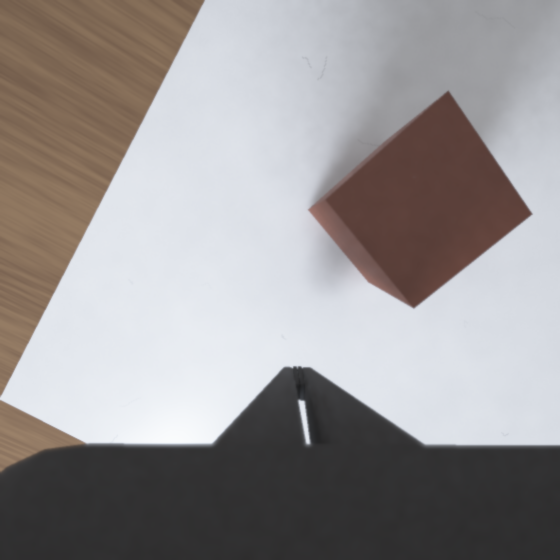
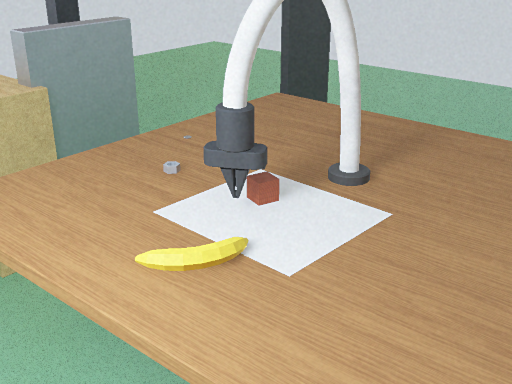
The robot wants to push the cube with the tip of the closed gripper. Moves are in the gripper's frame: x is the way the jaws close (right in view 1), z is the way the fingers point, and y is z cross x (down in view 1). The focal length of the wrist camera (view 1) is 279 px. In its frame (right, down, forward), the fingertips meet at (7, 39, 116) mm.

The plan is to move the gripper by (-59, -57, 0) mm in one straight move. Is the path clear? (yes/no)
yes

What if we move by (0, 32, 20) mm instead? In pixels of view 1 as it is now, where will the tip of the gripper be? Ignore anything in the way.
(291, 411)
